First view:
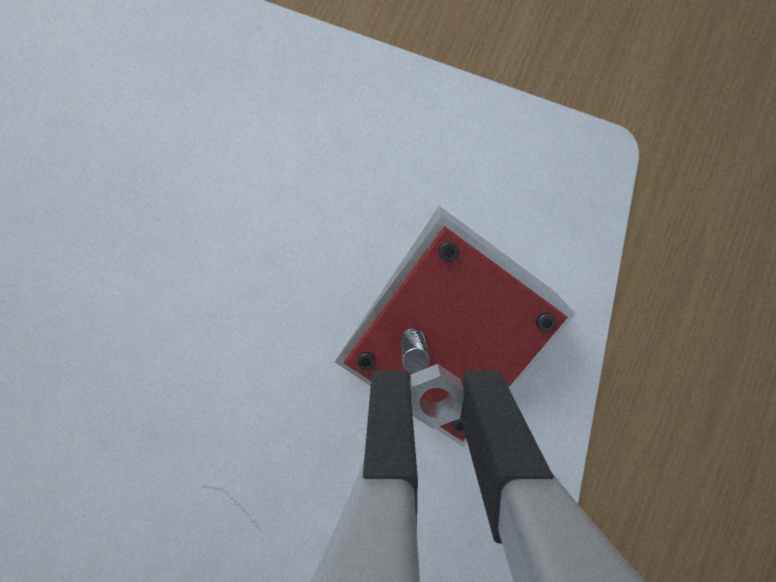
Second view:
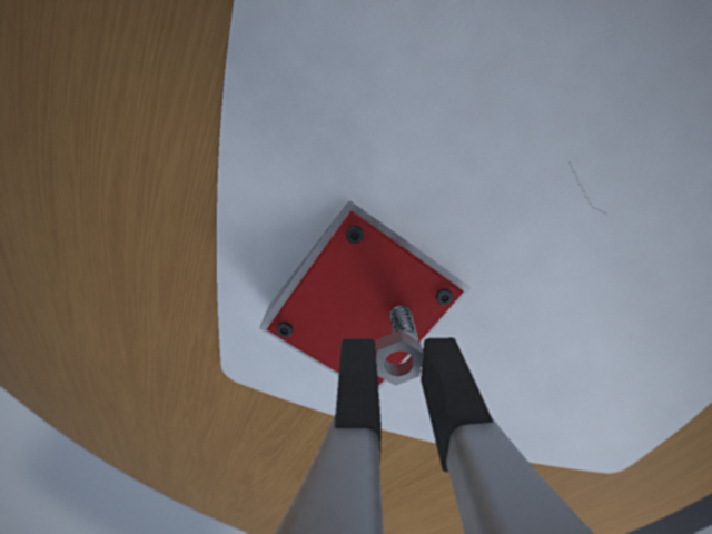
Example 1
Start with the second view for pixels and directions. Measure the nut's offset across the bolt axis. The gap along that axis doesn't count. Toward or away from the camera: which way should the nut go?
Away from the camera
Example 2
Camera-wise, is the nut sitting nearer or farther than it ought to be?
nearer
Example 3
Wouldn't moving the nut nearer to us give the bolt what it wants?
No
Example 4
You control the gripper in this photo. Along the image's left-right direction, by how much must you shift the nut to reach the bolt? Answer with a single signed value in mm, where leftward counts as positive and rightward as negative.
-3.3 mm
